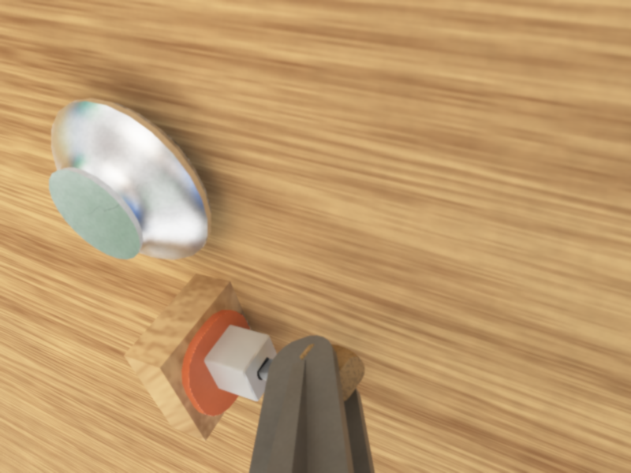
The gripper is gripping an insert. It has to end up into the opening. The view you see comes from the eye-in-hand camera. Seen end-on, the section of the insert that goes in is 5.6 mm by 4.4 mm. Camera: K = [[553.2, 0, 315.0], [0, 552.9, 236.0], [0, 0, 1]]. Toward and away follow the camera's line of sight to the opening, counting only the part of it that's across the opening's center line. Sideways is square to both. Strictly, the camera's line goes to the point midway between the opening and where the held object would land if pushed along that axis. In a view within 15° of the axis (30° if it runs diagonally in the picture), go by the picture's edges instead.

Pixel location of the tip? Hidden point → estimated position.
(267, 369)
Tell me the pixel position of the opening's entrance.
(263, 368)
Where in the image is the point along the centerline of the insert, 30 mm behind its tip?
(340, 377)
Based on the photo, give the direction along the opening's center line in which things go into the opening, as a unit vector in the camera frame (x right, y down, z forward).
[-0.86, -0.14, 0.49]
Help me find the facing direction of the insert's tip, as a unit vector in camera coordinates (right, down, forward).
[-0.59, 0.13, 0.80]
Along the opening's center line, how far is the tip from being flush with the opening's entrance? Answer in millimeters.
1 mm
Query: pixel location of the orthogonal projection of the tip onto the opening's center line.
(267, 369)
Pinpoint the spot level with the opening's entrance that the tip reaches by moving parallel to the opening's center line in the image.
(263, 368)
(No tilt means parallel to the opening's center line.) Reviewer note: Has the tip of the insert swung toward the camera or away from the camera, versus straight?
The tip has swung 28° away from the camera.
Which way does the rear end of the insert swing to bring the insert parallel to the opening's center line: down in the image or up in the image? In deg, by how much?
Down, 5°
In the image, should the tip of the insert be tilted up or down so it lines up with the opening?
up
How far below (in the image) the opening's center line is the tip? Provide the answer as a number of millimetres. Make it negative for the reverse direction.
0
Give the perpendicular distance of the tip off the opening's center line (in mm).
0 mm
